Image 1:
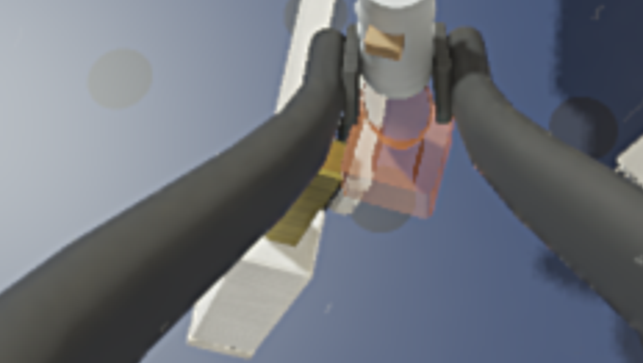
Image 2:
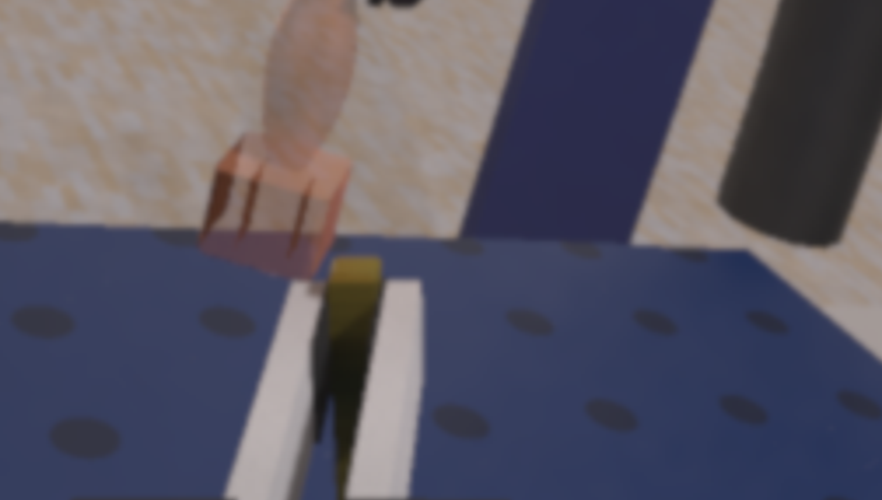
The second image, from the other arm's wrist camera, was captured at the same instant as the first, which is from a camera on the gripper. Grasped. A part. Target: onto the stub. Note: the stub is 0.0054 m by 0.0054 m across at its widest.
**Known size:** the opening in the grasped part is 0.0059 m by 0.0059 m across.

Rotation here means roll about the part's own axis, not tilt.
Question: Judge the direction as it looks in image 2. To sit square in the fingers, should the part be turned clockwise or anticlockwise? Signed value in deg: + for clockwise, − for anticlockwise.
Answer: -16
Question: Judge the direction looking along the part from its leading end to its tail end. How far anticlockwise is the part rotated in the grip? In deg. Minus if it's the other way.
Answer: 16
